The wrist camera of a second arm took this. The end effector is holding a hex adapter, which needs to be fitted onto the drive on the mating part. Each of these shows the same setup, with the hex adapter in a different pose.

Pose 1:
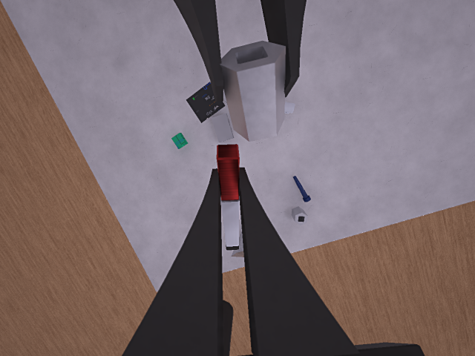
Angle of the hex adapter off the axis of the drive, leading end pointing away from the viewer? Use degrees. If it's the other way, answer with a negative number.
3

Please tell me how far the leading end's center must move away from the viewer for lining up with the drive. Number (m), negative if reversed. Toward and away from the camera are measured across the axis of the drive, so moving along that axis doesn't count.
-0.0170

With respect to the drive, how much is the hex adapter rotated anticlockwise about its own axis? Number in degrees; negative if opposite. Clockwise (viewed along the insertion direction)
2

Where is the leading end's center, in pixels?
(258, 124)

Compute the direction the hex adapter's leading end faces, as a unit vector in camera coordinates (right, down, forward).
[0.18, 0.60, 0.78]

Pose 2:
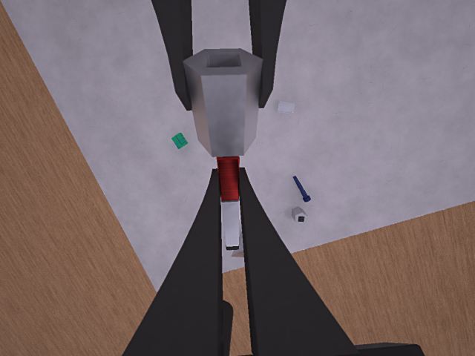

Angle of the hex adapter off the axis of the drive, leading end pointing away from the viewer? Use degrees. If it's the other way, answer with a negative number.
0

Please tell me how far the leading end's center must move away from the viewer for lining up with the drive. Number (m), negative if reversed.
0.0000

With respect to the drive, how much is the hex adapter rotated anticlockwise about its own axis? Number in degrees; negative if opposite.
0

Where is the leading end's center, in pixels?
(227, 139)

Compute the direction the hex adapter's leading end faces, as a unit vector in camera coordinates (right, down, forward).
[0.00, 0.64, 0.77]

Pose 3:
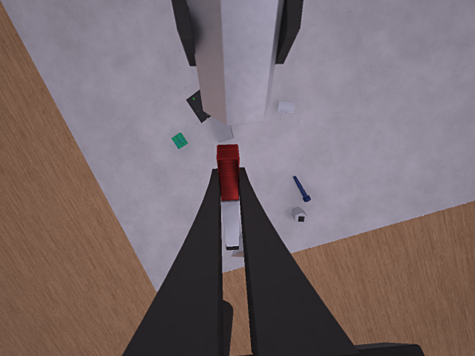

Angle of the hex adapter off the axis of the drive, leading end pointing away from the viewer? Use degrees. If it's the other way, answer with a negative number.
0

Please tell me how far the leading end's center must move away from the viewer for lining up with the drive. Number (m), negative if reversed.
0.0017

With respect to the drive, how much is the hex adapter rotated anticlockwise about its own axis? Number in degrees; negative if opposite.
10

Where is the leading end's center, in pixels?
(237, 107)

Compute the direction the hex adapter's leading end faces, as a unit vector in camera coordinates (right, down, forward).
[0.00, 0.64, 0.77]

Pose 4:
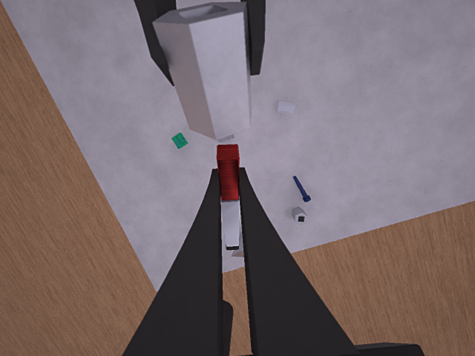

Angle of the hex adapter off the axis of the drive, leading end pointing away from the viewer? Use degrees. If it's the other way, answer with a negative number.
-1

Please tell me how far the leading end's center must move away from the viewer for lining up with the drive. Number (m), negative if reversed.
0.0039

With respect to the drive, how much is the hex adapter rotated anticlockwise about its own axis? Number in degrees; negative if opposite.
20

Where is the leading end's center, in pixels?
(222, 119)

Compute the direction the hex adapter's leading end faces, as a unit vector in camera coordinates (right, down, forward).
[0.10, 0.64, 0.76]

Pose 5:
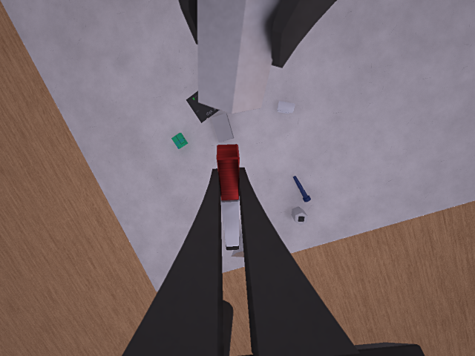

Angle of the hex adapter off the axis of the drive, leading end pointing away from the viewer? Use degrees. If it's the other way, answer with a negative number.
-5

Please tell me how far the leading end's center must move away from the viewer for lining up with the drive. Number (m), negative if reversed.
-0.0015

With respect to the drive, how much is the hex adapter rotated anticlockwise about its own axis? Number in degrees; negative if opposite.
-29

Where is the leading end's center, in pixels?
(229, 98)

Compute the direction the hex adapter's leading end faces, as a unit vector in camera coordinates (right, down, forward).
[-0.14, 0.70, 0.70]

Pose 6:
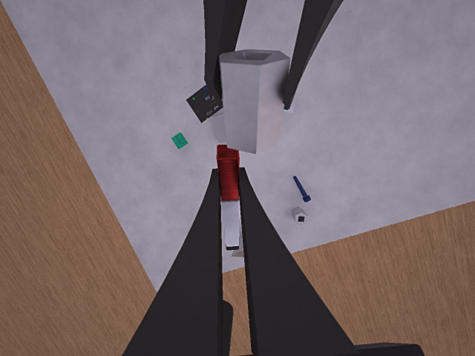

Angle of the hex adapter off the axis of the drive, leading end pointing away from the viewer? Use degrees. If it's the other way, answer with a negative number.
-7

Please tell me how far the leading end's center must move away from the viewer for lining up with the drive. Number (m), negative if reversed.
-0.0018

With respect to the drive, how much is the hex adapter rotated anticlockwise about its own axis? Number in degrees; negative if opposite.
-27

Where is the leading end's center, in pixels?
(250, 137)

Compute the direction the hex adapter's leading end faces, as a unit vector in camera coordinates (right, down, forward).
[0.03, 0.73, 0.68]

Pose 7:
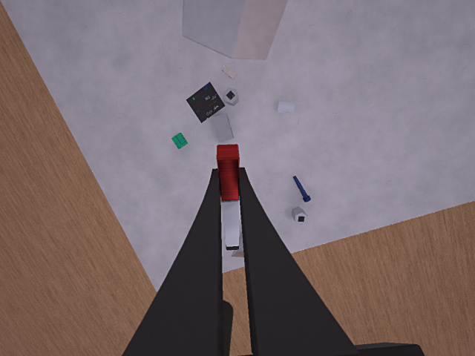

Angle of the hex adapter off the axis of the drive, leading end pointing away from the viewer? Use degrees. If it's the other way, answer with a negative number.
-1

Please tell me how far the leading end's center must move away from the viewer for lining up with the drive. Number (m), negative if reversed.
0.0055

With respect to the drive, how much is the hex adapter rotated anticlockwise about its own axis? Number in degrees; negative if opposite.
-23

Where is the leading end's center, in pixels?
(223, 41)

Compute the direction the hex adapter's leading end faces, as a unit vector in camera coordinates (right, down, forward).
[-0.29, 0.64, 0.72]

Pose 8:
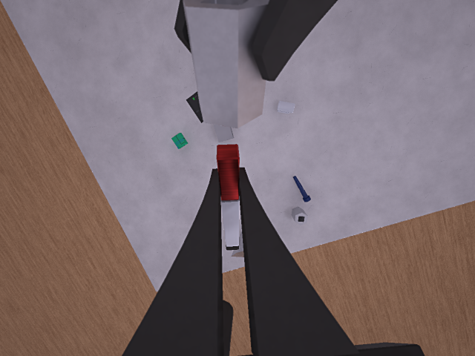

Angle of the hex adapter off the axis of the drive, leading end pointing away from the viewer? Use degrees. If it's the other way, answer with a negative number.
0

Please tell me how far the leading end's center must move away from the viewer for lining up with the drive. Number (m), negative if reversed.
-0.0010

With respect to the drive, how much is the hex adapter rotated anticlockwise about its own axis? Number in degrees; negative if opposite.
-20

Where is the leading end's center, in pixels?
(229, 109)

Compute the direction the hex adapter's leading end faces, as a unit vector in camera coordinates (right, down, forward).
[0.00, 0.64, 0.77]
